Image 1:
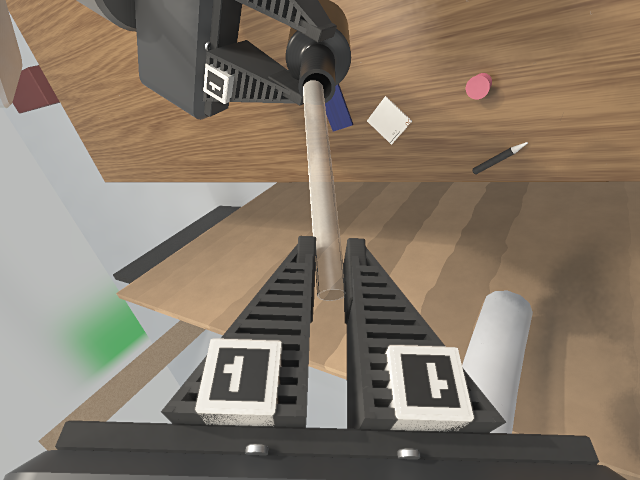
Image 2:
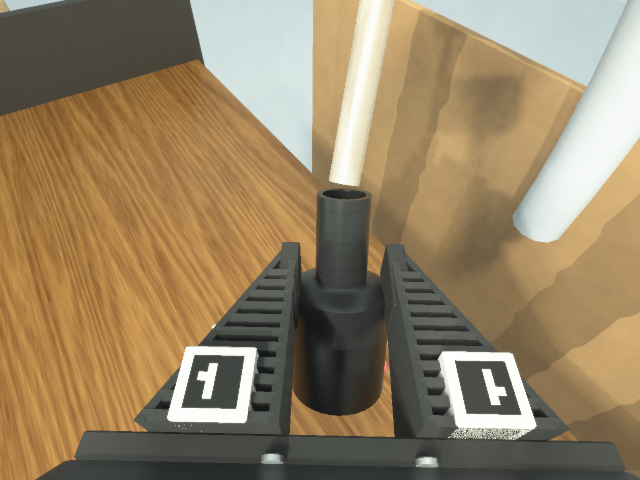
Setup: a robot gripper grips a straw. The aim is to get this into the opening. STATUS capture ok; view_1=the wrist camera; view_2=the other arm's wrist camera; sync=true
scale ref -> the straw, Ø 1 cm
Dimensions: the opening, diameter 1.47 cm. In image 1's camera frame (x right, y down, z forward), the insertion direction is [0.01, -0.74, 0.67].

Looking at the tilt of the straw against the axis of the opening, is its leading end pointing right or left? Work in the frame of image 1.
left
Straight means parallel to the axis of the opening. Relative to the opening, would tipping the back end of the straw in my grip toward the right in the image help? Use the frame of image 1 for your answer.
No
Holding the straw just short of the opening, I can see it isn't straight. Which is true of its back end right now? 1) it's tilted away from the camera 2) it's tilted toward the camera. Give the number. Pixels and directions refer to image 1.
1
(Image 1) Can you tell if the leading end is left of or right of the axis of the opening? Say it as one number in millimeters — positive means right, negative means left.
-2.0
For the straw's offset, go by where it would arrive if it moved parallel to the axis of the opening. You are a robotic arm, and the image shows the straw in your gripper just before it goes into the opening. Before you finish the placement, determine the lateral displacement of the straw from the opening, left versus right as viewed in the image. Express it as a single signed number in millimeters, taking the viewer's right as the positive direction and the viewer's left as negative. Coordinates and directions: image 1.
-2.0 mm
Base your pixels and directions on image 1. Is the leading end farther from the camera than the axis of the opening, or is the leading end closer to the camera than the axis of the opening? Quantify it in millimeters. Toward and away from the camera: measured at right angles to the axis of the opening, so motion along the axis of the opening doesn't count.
0.9 mm closer
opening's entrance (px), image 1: [317, 87]
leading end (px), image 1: [313, 89]
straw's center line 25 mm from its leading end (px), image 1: [316, 124]
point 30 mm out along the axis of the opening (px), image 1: [315, 119]
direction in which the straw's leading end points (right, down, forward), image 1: [-0.07, -0.85, 0.52]
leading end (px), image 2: [343, 183]
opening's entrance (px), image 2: [344, 193]
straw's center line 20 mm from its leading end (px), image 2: [355, 120]
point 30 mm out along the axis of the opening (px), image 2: [348, 98]
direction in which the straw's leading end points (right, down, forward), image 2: [-0.17, 0.96, 0.21]
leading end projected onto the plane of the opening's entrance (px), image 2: [343, 195]
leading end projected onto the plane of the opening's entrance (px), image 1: [313, 85]
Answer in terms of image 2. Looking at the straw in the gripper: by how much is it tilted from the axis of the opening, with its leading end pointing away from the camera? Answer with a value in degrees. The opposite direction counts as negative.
-8
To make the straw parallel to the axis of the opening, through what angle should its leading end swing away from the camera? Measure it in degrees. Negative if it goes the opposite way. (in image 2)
8
